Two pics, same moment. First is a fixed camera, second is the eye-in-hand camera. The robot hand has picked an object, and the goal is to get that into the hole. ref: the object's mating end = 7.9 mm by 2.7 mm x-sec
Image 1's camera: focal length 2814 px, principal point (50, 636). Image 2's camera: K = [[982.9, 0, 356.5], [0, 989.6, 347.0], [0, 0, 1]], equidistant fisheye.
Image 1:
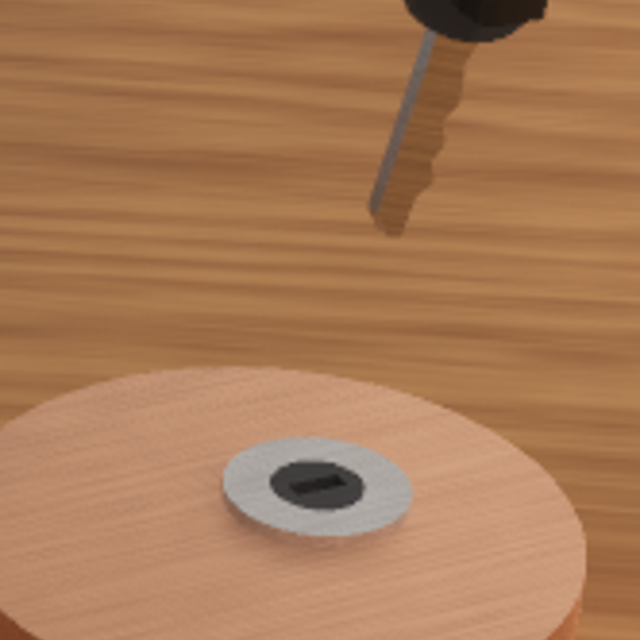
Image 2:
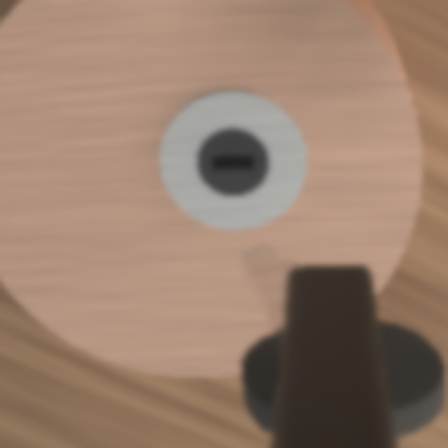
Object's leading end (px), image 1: (388, 233)
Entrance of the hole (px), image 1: (317, 485)
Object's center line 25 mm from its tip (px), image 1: (446, 60)
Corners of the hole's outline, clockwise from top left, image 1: (287, 485), (336, 474), (347, 484), (297, 495)
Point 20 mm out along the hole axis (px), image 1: (330, 364)
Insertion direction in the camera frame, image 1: [-0.04, 0.82, 0.57]
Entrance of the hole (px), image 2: (232, 162)
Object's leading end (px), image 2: (262, 252)
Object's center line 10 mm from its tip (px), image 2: (278, 278)
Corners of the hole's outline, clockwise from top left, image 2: (210, 155), (254, 154), (255, 169), (211, 171)
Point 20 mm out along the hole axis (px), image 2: (223, 206)
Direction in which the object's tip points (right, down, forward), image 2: [-0.32, -0.44, 0.84]
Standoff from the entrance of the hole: 38.9 mm
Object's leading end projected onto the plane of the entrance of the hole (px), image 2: (272, 159)
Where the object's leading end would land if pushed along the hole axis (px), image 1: (360, 474)
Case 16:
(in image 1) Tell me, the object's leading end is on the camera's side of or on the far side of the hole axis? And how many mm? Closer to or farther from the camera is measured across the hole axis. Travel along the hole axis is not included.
Far side, 4.4 mm
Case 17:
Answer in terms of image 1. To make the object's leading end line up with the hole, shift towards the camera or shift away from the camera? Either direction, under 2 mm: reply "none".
Towards
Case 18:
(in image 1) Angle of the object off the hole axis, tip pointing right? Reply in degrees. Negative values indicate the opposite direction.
-12
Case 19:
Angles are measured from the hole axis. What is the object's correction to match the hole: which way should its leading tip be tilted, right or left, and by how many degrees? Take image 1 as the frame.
Right, 12 degrees
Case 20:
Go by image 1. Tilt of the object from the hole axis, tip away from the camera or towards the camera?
Towards
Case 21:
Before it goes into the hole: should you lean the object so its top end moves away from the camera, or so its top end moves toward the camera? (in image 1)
toward
